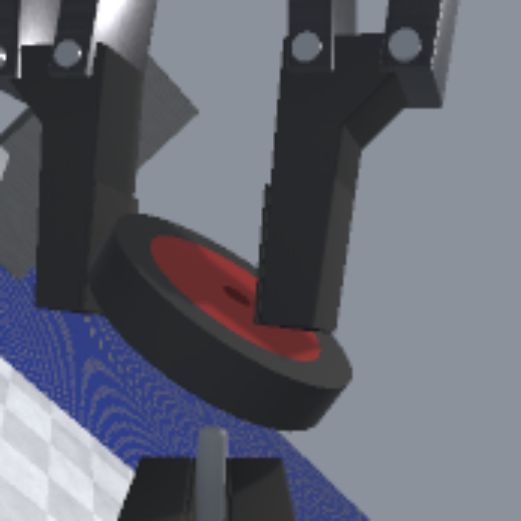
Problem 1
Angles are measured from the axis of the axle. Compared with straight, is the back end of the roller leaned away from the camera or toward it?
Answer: Toward the camera
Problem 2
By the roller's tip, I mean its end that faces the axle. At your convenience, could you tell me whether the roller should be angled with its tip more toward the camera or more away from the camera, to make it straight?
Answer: Toward
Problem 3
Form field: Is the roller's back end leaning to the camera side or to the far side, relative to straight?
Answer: The back end leans 13° to the camera side.
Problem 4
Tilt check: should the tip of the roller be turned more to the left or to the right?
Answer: right
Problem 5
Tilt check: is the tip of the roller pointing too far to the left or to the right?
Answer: left
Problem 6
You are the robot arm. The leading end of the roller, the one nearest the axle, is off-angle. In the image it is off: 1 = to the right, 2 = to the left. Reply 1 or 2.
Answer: 2
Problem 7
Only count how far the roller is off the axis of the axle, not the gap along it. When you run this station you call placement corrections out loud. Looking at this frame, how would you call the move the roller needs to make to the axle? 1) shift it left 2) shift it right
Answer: 2
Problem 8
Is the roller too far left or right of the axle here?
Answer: left
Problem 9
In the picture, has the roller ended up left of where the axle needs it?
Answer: Yes
